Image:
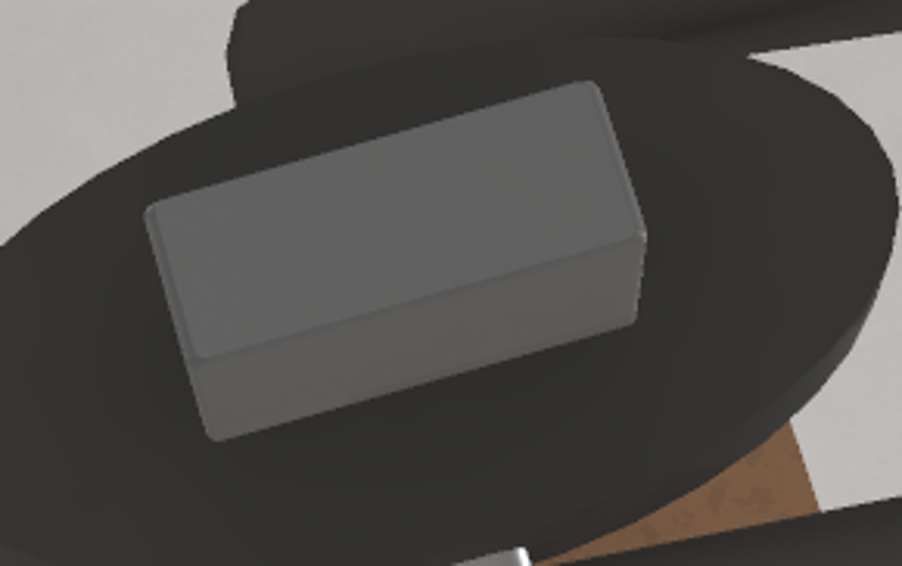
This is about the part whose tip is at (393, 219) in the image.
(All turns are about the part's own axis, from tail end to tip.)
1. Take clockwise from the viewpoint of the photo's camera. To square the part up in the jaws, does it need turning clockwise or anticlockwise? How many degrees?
4.4 degrees clockwise
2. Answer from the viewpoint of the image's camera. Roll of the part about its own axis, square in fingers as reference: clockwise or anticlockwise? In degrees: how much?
4.4 degrees anticlockwise
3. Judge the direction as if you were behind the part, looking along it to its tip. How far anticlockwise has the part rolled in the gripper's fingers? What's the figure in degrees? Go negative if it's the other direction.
-4.4
